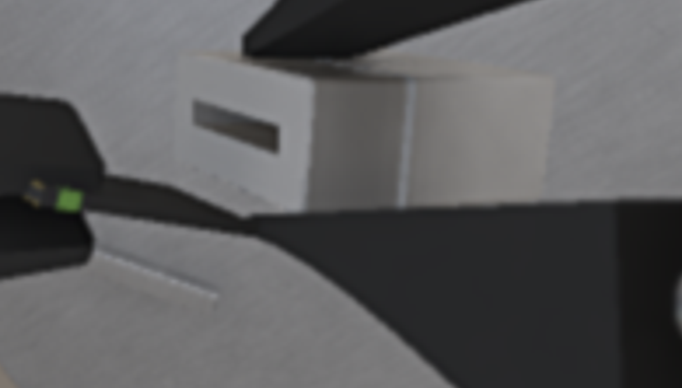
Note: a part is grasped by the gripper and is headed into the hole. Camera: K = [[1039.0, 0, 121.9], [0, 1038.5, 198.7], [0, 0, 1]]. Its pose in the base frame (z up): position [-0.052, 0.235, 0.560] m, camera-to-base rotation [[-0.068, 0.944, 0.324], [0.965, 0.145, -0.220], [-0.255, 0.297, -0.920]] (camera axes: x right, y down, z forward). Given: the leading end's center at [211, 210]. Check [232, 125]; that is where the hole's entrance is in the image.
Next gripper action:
Tilt the part's tail end 12° down in the image and 8° away from the camera, pivoting on its leading end. Move the part 11.7 mm up in the image and 5.0 mm towards the camera. Then push it straight in.
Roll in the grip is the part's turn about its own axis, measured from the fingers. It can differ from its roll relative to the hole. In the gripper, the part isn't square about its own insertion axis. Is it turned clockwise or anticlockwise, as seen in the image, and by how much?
anticlockwise, 20°
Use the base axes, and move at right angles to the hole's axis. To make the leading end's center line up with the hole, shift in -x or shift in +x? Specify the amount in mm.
12.7 mm -x
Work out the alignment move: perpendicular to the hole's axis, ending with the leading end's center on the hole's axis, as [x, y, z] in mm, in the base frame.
[-12.7, 0.6, 0.8]
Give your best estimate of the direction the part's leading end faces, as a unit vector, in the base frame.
[0.24, 0.74, -0.62]
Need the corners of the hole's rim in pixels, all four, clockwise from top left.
[193, 98], [280, 125], [278, 155], [192, 124]
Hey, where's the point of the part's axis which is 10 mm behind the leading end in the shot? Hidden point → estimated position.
[151, 199]
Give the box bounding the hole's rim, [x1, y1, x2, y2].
[192, 98, 280, 155]
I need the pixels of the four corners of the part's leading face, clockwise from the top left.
[171, 184], [260, 223], [256, 239], [167, 198]
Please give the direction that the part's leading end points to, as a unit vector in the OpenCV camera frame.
[0.86, 0.14, 0.49]
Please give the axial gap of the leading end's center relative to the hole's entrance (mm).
1.5
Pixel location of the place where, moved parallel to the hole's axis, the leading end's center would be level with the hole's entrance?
[220, 209]
